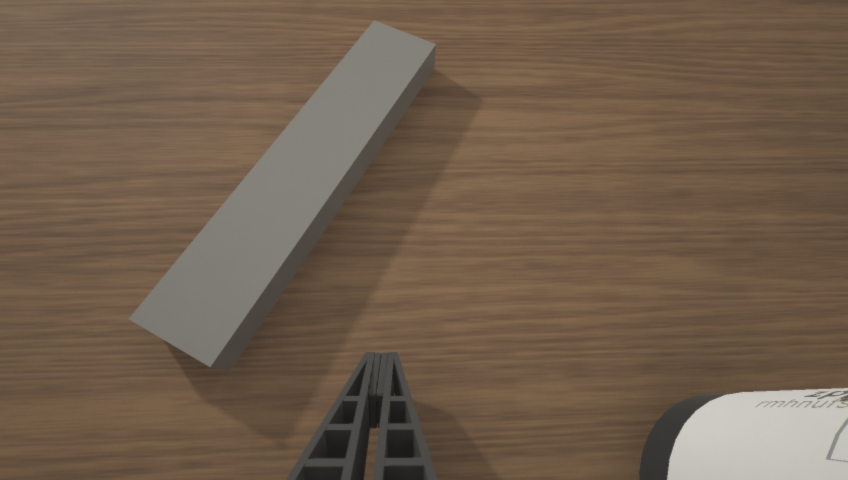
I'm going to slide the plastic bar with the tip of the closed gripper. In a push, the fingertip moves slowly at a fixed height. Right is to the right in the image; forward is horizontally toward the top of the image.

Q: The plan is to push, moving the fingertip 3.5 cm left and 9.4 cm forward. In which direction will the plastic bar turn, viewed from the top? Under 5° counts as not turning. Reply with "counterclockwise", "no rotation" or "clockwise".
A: no rotation

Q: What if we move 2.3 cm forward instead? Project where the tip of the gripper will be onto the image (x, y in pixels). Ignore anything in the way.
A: (384, 301)

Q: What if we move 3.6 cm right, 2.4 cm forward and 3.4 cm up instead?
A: (506, 268)

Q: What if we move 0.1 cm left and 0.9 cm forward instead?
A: (380, 341)

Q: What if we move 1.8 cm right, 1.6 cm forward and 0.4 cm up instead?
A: (437, 316)
